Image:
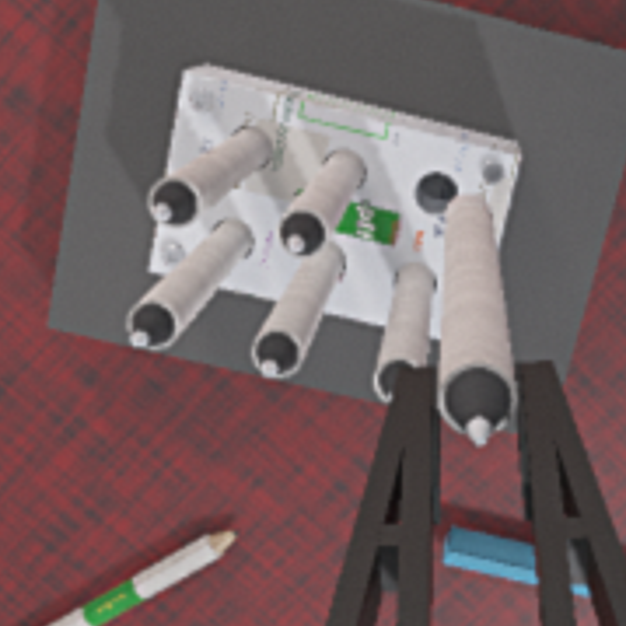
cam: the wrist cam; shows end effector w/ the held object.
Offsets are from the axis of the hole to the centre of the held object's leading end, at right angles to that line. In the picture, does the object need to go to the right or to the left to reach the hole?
It needs to go to the left.
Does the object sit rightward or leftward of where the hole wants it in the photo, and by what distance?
Rightward, 7.5 mm
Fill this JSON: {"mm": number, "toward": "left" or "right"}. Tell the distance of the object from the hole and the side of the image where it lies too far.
{"mm": 7.5, "toward": "right"}
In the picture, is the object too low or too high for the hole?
It's too high in the picture.
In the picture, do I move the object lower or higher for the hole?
Move it lower in the picture.
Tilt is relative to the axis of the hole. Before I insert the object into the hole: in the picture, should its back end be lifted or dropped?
Lifted
